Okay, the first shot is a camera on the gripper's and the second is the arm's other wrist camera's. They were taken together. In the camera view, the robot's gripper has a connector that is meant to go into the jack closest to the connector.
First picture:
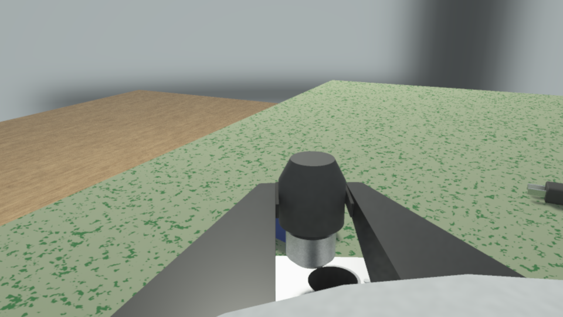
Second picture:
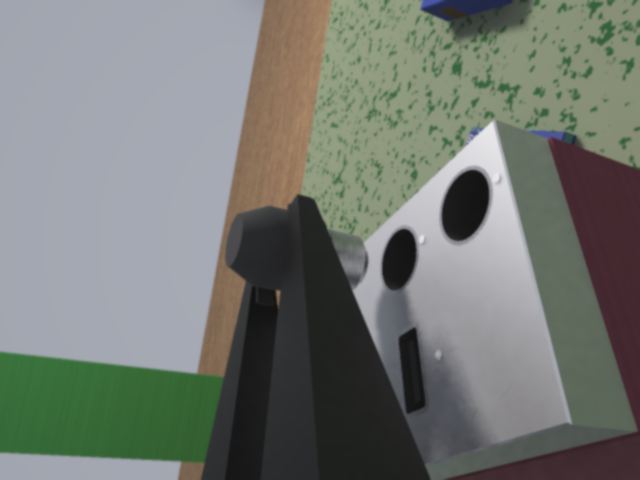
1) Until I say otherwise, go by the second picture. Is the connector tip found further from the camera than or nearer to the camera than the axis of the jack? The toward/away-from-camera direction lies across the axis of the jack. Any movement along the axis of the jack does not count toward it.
further

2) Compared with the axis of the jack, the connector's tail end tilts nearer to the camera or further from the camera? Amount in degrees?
0.0°
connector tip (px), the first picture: (310, 259)
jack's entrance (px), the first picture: (332, 280)
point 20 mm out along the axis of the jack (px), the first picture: (334, 226)
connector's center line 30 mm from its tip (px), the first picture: (312, 173)
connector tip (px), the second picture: (357, 266)
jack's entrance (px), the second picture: (398, 259)
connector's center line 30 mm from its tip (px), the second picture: (251, 243)
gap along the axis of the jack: 8.1 mm
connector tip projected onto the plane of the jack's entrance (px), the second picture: (383, 271)
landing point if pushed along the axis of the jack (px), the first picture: (310, 280)
